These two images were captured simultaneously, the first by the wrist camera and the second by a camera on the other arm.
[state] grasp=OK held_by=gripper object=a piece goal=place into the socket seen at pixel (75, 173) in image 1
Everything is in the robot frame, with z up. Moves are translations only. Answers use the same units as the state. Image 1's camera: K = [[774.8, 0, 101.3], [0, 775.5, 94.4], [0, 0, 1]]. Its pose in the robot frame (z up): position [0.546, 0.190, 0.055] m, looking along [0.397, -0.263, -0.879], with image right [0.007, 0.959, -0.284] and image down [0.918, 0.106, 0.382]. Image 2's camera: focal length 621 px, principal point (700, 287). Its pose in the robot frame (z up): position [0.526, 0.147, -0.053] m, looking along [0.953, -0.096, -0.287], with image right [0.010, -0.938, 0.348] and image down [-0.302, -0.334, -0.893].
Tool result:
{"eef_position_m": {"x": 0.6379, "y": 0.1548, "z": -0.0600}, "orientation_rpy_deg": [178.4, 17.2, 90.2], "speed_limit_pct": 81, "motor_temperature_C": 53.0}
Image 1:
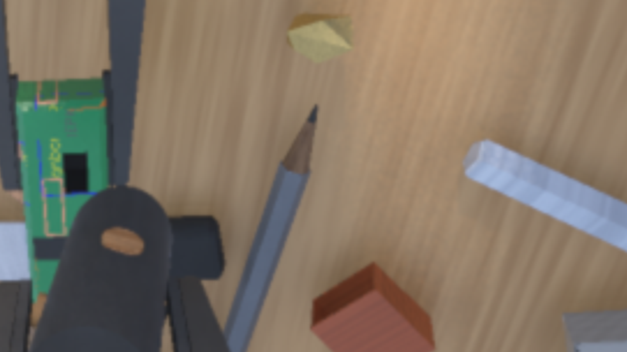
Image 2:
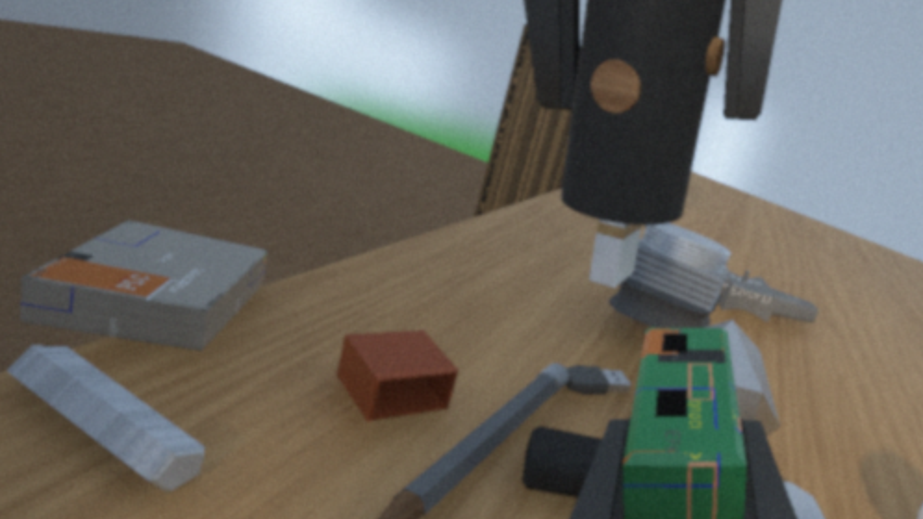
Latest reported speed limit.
81%

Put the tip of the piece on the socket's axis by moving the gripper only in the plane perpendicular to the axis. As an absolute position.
{"x": 0.6438, "y": 0.1443, "z": -0.0561}
